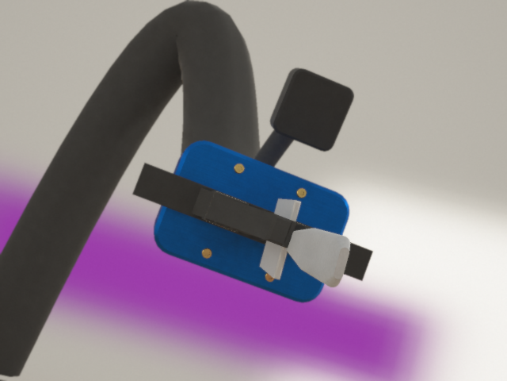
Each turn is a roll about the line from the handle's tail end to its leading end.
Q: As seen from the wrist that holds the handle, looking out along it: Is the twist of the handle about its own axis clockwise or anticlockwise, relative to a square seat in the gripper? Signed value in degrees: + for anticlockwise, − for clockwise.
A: -5
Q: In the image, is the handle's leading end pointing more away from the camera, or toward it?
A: toward
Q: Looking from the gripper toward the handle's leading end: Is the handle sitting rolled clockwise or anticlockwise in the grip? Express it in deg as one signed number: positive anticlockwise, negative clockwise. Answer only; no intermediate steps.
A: -5
